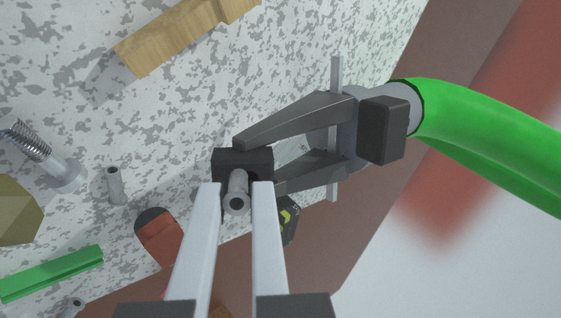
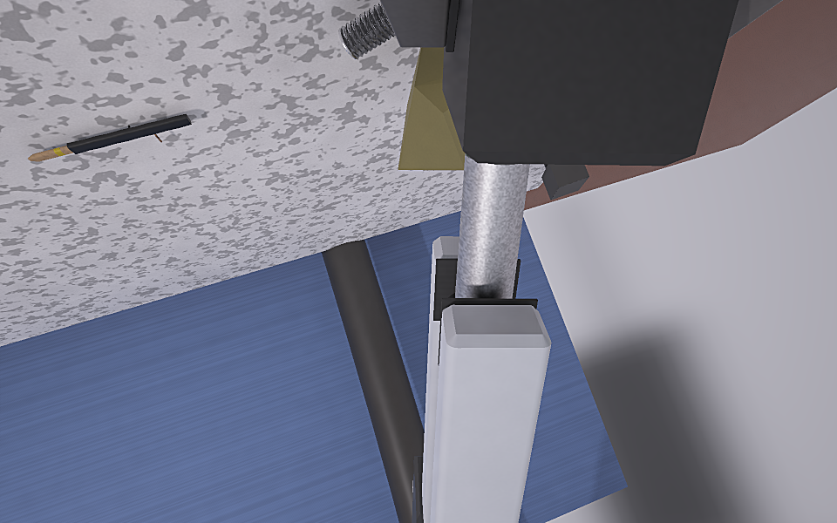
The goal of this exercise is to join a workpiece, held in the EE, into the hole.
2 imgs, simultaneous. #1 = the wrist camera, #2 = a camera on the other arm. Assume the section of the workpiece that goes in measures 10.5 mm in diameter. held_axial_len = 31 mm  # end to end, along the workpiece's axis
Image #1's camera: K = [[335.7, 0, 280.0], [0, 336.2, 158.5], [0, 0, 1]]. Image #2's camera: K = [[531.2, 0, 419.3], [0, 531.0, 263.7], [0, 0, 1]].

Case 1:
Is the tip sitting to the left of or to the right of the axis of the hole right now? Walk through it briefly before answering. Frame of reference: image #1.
Tip at [238, 176], hole at [249, 179]
Gap along the axis ≈ 4.6 mm
Pushed straight in, it lands at [239, 173]
Its miss has a component of 10.8 px left
Scale that way ≈ 1.7 px/mm
Offset = 10.8 / 1.7 = 6.4 mm
So: left
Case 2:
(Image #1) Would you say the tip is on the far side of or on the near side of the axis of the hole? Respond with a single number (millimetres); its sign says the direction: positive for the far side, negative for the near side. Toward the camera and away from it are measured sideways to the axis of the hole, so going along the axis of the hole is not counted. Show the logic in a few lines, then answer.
Image #1: tip at [238, 176], hole at [249, 179]
Image #2: tip at [497, 154], hole at [537, 136]
Let g be the gap along the axis, d the offset away from image #1's camera, and s the offset to the right in image #1
s ≈ -6.4 mm
In image #1 it looks -1.9 mm out along the axis: 0.43 g + 0.9 d + 0.03 s = -1.9
In image #2 it looks 3.2 mm out along the axis: 0.97 g - 0.08 d + 0.24 s = 3.2
Solving: g = 4.5 mm, d = -4.1 mm
So: -4.1
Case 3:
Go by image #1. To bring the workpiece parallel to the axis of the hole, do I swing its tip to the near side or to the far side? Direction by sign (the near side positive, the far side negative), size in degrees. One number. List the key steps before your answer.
Tip at [238, 176]
30 mm back along its center line: [236, 202]
If it were straight, that would be at [237, 202]
The difference has a component of 0.2 px to the near side
At about 1.78 px/mm, that's 0.2 / 1.78 = 0.1 mm
Its back end leans asin(0.1 / 30) = 0° that way
So: 0
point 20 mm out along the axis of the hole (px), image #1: [249, 195]
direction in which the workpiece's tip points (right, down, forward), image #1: [-0.08, -0.37, 0.92]
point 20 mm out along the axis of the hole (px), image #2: [521, 257]
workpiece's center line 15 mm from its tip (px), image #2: [489, 238]
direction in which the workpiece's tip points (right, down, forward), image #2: [0.03, -0.87, -0.49]
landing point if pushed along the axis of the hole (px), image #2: [500, 125]
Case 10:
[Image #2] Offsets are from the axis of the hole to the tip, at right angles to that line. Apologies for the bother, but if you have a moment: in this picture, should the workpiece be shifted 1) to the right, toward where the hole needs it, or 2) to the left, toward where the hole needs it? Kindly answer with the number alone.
1
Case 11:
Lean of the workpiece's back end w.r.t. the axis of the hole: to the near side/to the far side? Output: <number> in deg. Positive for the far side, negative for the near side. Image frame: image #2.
0
